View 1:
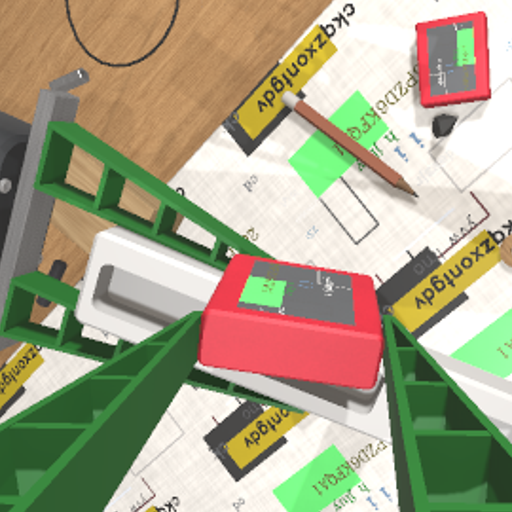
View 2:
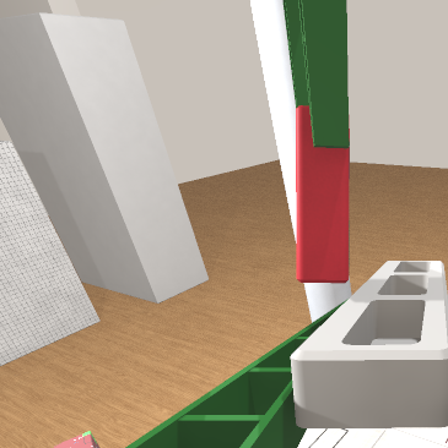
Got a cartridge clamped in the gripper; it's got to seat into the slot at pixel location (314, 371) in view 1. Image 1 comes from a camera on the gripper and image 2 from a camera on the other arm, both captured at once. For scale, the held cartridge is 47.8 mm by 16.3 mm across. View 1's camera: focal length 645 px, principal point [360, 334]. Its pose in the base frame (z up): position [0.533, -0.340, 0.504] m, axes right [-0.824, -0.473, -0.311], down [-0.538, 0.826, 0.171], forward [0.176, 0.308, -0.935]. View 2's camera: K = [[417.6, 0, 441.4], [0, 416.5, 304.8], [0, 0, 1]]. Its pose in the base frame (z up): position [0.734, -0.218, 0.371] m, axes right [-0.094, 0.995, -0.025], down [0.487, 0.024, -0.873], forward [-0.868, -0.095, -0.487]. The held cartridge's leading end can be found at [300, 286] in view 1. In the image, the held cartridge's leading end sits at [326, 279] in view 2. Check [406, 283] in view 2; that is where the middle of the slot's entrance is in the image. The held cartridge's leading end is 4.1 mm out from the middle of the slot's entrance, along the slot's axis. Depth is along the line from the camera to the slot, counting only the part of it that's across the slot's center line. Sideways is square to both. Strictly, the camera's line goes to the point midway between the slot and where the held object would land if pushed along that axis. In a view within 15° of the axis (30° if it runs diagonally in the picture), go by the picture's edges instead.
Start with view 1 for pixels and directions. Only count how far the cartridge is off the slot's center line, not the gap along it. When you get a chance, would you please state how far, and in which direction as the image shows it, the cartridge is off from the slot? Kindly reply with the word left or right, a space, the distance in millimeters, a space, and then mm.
left 16.3 mm
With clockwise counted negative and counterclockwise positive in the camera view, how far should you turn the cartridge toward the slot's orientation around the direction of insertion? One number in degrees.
-12°
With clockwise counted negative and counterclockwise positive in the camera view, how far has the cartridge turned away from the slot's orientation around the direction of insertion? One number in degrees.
+12°
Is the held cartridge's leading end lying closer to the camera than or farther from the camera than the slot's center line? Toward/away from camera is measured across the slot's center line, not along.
closer
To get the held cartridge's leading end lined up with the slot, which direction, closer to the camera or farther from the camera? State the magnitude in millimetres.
28.2 mm farther
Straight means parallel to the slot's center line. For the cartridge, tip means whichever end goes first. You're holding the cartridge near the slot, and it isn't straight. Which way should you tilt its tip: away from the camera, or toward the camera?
away
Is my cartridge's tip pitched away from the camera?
No.
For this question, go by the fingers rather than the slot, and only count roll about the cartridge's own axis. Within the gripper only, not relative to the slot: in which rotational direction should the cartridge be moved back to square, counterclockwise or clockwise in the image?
Counterclockwise
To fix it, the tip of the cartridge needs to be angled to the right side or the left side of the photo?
It needs to be angled to the right side.
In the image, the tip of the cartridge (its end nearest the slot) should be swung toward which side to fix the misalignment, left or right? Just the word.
right
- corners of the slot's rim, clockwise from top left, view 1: [258, 323], [387, 375], [368, 417], [242, 367]
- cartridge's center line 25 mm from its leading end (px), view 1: [296, 312]
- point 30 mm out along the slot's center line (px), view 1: [302, 406]
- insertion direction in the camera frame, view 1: [0.06, -0.31, 0.95]
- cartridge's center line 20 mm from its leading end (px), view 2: [326, 226]
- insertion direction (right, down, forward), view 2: [0.00, 0.98, 0.22]
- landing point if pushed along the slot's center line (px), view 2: [327, 290]
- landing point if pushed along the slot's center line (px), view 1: [302, 283]
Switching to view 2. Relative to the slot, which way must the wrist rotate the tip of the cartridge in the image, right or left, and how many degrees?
Right, 3 degrees
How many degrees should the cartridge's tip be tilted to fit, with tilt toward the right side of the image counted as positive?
3°
